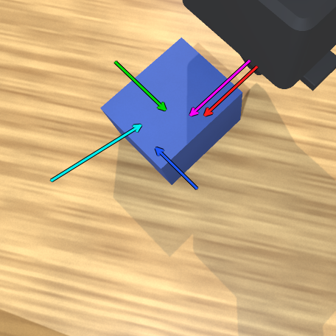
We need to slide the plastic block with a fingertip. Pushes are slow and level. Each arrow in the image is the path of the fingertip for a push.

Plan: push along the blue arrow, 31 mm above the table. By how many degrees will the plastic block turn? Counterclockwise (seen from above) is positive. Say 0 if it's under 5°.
-23
